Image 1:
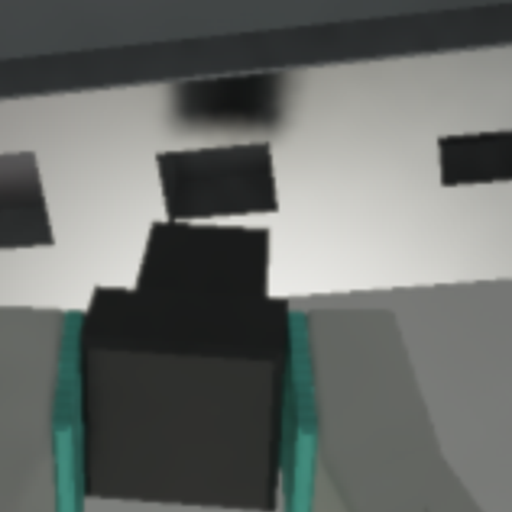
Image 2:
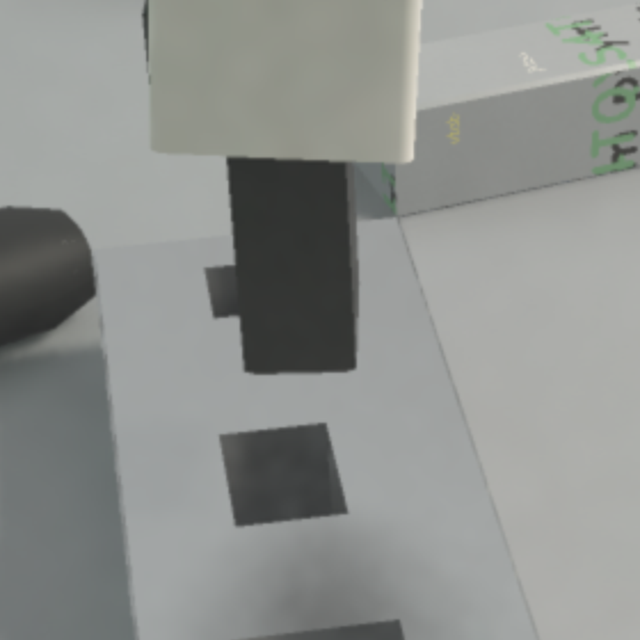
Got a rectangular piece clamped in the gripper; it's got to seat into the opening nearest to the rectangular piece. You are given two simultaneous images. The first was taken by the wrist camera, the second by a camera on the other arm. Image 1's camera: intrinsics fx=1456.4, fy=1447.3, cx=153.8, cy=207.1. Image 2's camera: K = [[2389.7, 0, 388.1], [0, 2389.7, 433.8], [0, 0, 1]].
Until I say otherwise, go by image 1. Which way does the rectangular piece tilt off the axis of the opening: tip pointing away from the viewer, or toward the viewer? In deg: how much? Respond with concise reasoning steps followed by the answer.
Tip at [211, 255]
30 mm back along its center line: [187, 385]
If it were straight, that would be at [187, 386]
The difference has a component of 0.5 px toward the viewer
At about 7.37 px/mm, that's 0.5 / 7.37 = 0.1 mm
Its rear end leans asin(0.1 / 30) = 0° that way
So: 0 deg
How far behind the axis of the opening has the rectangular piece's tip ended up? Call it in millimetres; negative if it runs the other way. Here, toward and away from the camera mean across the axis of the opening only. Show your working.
Image 1: tip at [211, 255], opening at [217, 182]
Image 2: tip at [303, 335], opening at [282, 473]
Let g be the gap along the axis, d the offset away from image 1's camera, and s the offset to the right in image 1
s ≈ 0.9 mm
In image 1 it looks 9.4 mm out along the axis: 0.45 g + 0.89 d = 9.4
In image 2 it looks 12.7 mm out along the axis: 0.82 g - 0.13 d + 0.56 s = 12.7
Solving: g = 15.3 mm, d = 2.8 mm
So: 2.8
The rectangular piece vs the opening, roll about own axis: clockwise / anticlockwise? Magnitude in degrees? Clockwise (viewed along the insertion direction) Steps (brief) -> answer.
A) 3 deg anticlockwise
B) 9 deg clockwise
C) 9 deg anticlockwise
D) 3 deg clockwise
Across its tip, its midline runs from [160, 252] to [262, 258]
Matched to the opening, that would run from [161, 259] to [262, 251]
So it's rolled about 9° clockwise
So: B
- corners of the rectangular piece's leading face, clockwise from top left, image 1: [160, 224], [263, 230], [261, 285], [160, 279]
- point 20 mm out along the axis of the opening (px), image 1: [204, 253]
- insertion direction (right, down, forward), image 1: [0.12, -0.46, 0.88]
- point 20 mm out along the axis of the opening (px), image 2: [269, 295]
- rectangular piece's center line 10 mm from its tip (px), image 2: [297, 242]
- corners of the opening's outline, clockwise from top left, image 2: [218, 434], [326, 422], [348, 513], [235, 527]
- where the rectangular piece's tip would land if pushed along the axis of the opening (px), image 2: [312, 469]
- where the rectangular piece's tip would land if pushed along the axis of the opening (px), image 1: [221, 201]
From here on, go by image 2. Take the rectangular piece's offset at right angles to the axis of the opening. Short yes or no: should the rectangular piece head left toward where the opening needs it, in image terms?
Yes
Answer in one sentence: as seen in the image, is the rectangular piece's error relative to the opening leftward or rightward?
Its error is rightward.
